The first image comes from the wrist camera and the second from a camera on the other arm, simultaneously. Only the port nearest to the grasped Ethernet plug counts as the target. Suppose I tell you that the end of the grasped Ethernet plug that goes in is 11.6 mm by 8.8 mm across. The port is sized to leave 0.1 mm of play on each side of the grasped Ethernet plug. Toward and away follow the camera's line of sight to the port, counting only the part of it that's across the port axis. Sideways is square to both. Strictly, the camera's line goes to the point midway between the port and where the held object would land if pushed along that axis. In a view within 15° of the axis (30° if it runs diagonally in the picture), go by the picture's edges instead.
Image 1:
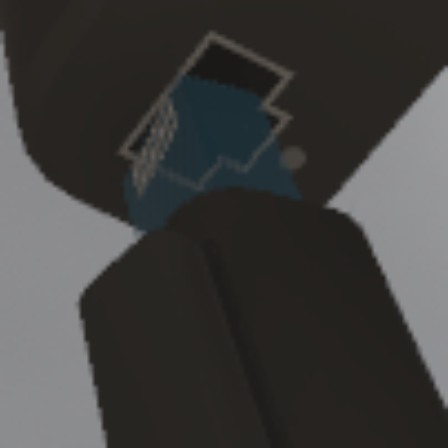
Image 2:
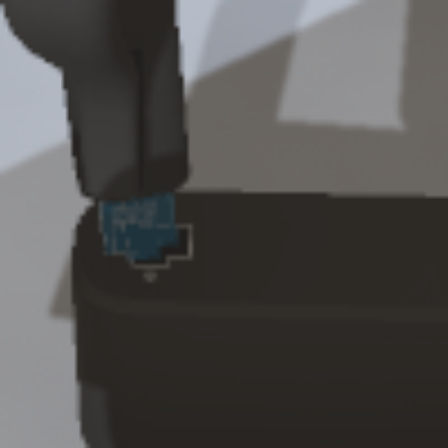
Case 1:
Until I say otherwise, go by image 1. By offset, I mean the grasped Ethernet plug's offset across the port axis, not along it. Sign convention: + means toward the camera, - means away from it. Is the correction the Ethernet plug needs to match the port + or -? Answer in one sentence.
The correction is +.
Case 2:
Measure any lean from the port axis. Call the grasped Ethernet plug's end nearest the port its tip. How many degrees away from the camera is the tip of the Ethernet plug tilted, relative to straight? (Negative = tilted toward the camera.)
-3.4°
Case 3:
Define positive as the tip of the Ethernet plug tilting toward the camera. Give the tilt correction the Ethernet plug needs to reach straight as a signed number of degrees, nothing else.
-3.4
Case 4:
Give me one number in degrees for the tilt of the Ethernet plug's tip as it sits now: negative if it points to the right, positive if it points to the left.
-1.9°
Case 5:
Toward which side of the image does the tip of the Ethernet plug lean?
Right
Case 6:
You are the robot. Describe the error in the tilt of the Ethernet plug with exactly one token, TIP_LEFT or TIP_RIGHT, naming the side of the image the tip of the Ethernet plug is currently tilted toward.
TIP_RIGHT
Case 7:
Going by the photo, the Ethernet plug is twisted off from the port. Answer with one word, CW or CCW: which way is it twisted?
CCW
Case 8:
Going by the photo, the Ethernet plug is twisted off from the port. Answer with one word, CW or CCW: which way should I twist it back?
CW
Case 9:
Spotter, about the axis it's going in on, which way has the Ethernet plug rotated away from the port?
Counterclockwise
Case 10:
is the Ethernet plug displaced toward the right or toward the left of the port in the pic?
toward the left
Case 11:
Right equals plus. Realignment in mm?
1.9 mm
